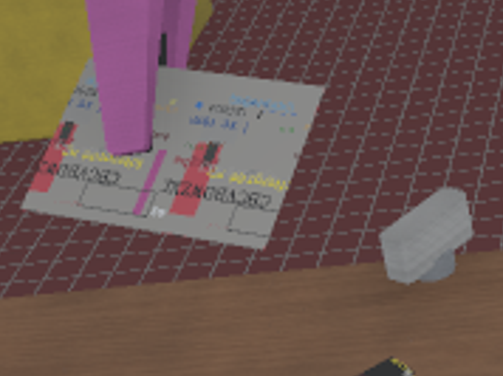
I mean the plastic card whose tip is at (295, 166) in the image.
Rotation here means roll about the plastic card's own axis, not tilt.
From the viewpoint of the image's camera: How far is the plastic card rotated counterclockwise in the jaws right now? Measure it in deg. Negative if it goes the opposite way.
-15
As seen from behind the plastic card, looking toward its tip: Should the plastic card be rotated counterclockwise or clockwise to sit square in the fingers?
clockwise
